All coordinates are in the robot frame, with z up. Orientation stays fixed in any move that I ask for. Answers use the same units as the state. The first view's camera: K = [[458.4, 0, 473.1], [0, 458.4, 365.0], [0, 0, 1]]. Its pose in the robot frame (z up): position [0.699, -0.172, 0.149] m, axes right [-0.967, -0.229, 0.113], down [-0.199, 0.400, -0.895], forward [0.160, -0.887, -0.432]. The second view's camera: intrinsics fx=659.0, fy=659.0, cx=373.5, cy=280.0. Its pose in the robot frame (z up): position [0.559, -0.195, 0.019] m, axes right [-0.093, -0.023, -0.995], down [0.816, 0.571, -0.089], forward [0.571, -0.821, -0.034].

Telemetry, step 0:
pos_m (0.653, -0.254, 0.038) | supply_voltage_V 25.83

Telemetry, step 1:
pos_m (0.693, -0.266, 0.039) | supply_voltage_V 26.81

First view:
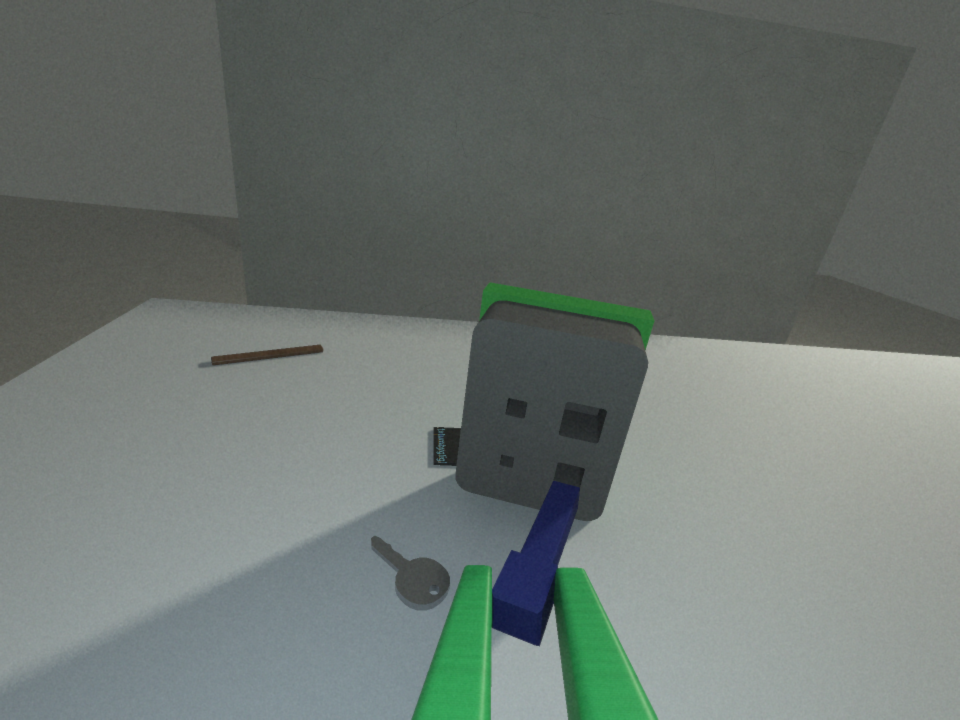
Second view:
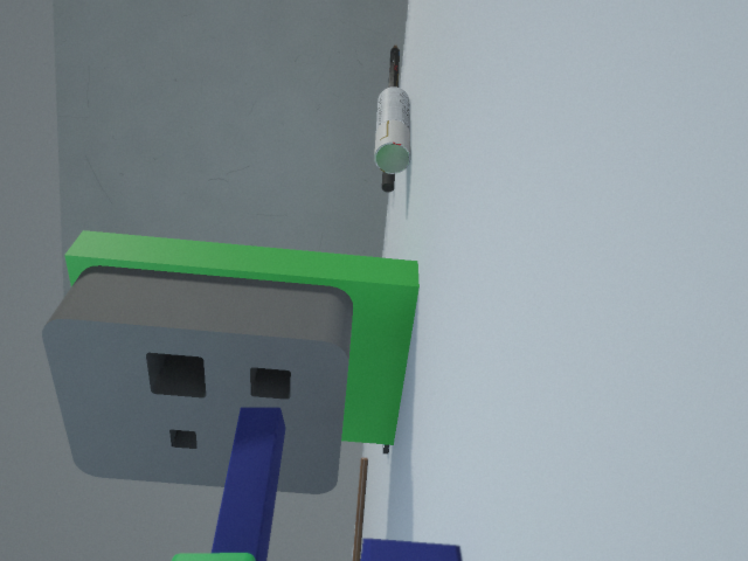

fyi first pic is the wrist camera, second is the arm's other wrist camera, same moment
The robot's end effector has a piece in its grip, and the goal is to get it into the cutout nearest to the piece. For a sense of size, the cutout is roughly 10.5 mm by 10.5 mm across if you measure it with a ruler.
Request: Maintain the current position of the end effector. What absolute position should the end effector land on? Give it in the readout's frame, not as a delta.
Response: (0.693, -0.266, 0.039)

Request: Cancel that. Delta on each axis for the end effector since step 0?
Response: (0.040, -0.012, 0.001)
